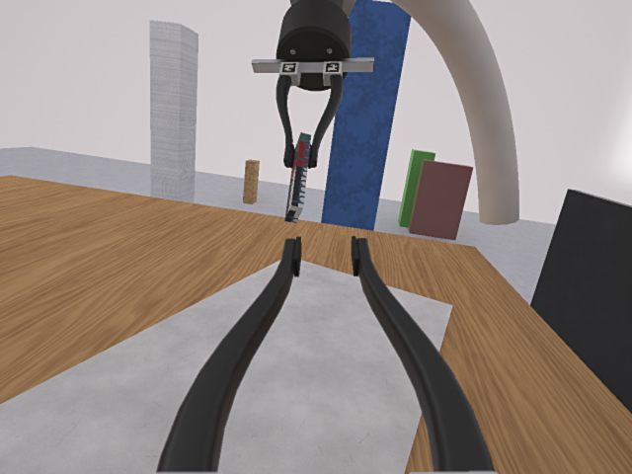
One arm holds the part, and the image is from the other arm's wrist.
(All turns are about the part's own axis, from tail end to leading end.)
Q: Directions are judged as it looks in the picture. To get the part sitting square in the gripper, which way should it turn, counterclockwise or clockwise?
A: Counterclockwise

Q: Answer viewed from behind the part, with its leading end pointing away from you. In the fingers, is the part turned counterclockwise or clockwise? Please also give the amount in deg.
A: Counterclockwise, 21°

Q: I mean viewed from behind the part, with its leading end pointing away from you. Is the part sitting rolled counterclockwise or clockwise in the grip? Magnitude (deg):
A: Counterclockwise, 21°

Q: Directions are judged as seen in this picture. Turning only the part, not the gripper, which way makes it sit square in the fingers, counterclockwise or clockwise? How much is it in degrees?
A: Counterclockwise, 21°
